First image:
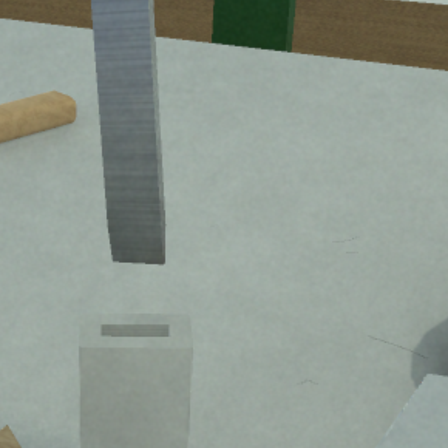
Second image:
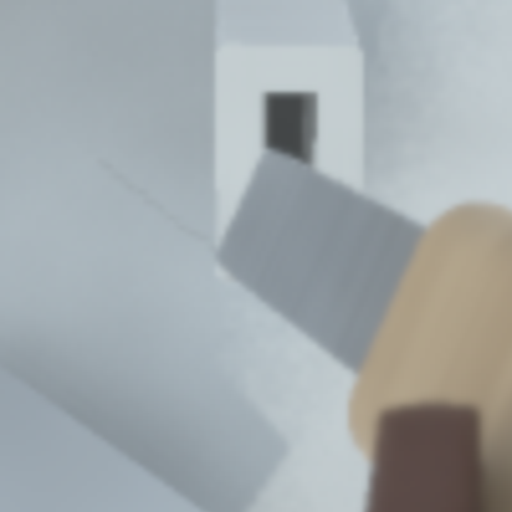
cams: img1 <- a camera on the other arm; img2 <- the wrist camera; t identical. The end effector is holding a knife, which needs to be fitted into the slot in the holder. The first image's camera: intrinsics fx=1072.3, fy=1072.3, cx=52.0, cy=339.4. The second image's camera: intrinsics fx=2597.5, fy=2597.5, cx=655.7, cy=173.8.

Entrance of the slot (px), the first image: [135, 330]

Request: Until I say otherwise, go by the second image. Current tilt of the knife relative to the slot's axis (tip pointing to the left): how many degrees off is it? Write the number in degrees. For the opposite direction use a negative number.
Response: 11
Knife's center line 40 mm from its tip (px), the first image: [125, 63]
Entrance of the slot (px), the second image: [289, 163]
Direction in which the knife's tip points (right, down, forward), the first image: [0.09, 0.94, 0.33]

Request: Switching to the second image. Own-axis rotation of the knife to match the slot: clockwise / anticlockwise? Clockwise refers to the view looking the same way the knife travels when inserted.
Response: Anticlockwise

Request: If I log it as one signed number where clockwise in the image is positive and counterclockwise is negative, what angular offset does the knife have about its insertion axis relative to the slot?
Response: 26°
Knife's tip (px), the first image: [138, 262]
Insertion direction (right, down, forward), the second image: [-0.16, -0.20, 0.97]

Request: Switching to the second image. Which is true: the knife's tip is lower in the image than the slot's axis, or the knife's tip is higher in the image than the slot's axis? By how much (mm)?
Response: 0 mm

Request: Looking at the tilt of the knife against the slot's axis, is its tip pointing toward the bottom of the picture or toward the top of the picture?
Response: Down

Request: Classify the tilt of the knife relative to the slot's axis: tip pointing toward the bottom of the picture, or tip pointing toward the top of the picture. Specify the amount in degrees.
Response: Down, 4 deg
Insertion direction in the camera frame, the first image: [0.02, 0.86, 0.51]
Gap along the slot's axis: 19 mm
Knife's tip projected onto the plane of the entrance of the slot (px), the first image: [137, 341]
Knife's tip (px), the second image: [245, 204]
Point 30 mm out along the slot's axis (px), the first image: [138, 203]
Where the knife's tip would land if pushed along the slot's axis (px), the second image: [243, 166]
